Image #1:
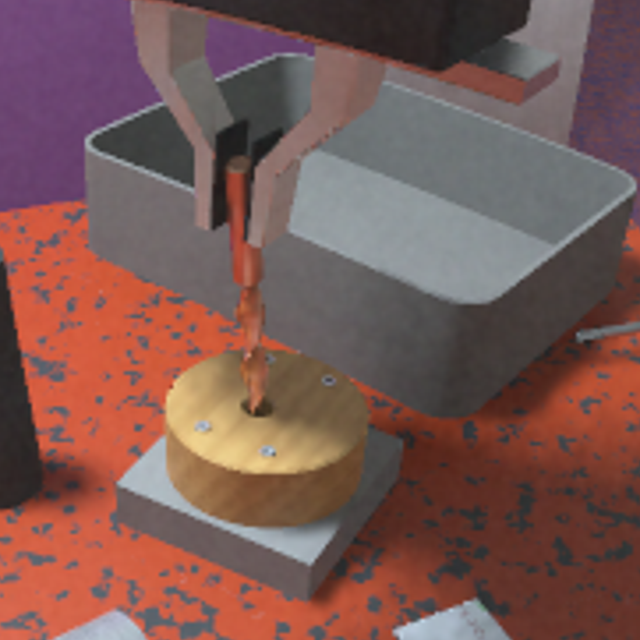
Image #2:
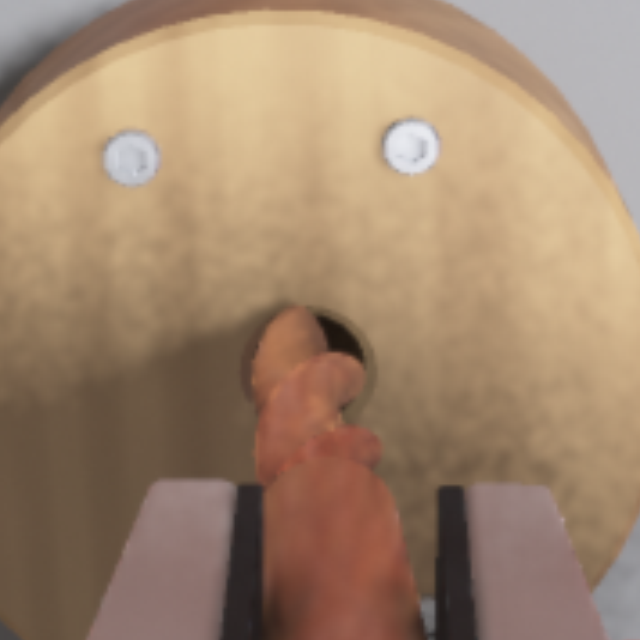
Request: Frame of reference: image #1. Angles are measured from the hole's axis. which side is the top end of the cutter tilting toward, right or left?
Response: left
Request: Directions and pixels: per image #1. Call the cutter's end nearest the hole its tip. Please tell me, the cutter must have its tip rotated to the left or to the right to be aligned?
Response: To the left.
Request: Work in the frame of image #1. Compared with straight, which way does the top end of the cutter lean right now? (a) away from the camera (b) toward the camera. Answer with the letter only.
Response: b
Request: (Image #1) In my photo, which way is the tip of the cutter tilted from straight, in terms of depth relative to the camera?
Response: Away from the camera
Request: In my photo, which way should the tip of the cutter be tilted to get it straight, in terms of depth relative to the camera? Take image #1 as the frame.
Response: Toward the camera
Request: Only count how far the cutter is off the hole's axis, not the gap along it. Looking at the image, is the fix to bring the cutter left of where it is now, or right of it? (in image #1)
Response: The fix is to bring it right.
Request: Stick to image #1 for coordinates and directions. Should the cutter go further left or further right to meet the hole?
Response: right
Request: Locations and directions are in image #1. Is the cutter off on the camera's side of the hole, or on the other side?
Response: the camera's side
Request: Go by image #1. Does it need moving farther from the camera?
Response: Yes.
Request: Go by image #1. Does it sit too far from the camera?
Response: No.
